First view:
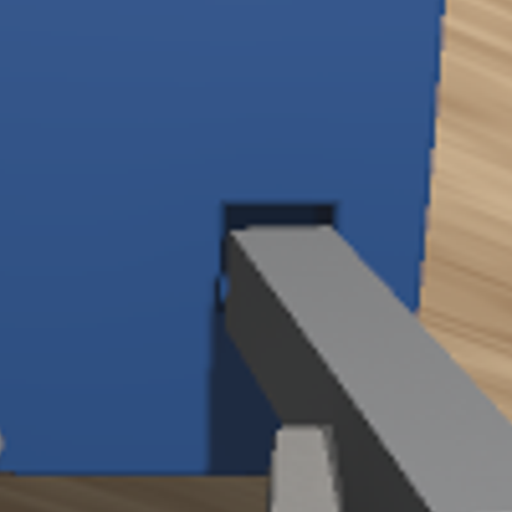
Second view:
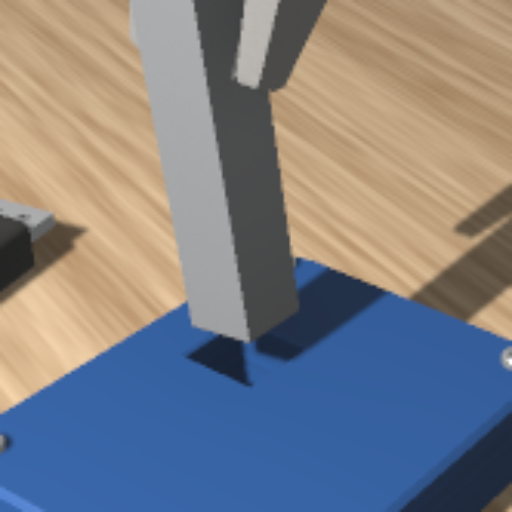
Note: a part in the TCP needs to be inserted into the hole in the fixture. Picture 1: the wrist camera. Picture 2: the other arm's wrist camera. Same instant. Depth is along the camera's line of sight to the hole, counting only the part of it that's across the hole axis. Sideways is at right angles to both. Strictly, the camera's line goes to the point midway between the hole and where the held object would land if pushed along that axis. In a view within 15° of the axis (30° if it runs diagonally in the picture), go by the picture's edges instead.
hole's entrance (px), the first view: [277, 260]
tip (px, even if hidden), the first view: [276, 275]
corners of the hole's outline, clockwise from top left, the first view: [223, 206], [336, 207], [329, 313], [218, 312]
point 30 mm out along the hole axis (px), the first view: [318, 370]
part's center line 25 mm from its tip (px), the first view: [347, 370]
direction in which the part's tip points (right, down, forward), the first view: [-0.14, -0.43, 0.89]
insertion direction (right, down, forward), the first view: [0.00, -0.43, 0.90]
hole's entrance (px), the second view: [245, 350]
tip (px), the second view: [246, 320]
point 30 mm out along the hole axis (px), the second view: [236, 173]
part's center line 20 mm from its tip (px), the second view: [225, 196]
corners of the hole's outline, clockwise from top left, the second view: [184, 354], [241, 318], [305, 346], [250, 385]
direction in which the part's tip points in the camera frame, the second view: [0.08, 0.83, 0.55]
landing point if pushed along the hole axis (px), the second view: [248, 354]
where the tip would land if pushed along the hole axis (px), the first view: [269, 256]
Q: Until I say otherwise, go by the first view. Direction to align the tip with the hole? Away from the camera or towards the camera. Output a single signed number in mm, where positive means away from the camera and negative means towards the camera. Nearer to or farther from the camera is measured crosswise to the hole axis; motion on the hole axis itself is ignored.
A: 1
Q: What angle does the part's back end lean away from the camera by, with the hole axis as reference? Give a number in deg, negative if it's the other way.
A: 3
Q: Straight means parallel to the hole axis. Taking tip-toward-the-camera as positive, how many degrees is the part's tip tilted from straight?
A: 3 degrees
